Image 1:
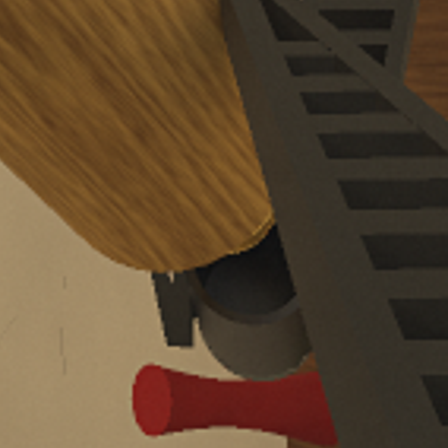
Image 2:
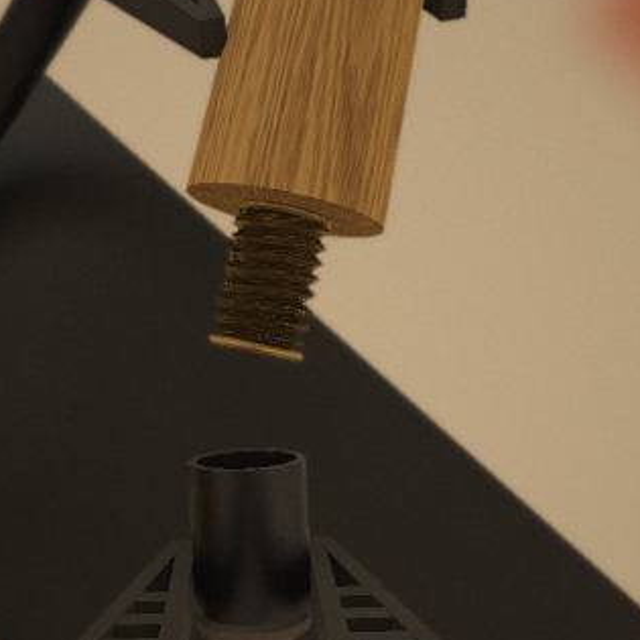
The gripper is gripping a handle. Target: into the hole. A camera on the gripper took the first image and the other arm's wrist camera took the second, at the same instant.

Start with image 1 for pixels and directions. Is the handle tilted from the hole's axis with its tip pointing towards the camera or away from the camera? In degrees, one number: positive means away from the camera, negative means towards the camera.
1
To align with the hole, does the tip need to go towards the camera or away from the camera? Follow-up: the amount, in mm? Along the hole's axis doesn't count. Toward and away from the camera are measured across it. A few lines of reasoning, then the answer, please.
Image 1: tip at [226, 194], hole at [249, 252]
Image 2: tip at [254, 352], hole at [246, 459]
Let g be the gap along the axis, d the offset away from image 1's camera, and s the offset to the right in image 1
s ≈ -1.9 mm
In image 1 it looks 7.2 mm out along the axis: 0.33 g + 0.95 d + 0.01 s = 7.2
In image 2 it looks 16.9 mm out along the axis: 0.98 g - 0.17 d - 0.02 s = 16.9
Solving: g = 17.5 mm, d = 1.5 mm
So: 1.5 mm towards
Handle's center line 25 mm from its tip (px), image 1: [161, 124]
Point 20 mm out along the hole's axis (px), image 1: [241, 197]
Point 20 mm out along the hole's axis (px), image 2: [240, 336]
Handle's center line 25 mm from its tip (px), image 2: [287, 199]
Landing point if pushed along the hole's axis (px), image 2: [259, 460]
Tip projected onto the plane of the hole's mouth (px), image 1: [233, 241]
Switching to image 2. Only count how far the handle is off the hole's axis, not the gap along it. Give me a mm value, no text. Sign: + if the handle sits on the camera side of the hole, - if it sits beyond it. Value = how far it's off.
1.3
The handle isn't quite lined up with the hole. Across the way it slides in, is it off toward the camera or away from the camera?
toward
